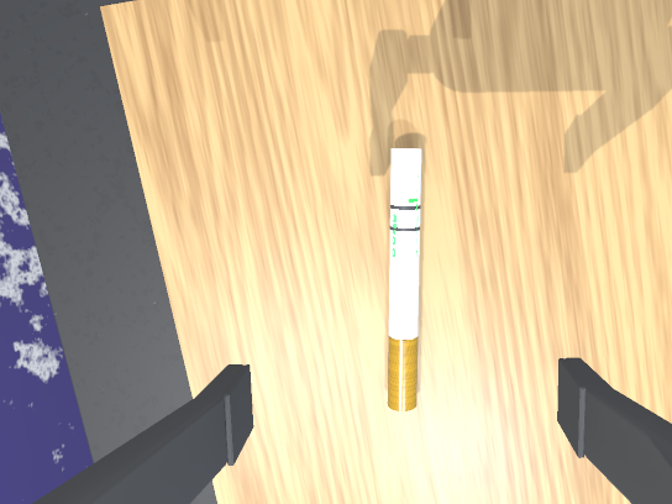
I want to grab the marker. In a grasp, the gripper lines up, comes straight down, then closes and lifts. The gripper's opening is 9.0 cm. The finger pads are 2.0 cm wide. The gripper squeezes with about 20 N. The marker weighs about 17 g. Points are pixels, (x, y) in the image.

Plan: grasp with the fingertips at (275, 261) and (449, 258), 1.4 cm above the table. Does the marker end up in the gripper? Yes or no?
No
